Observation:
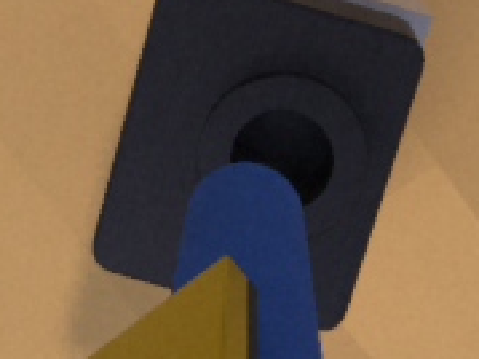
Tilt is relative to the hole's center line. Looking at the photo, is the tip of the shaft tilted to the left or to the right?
To the left.
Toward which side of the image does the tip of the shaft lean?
Left
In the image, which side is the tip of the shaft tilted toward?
Left
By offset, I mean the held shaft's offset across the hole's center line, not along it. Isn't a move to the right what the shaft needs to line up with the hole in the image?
Yes
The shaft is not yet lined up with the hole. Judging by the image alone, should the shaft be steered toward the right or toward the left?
Toward the right
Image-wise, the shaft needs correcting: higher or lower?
Lower
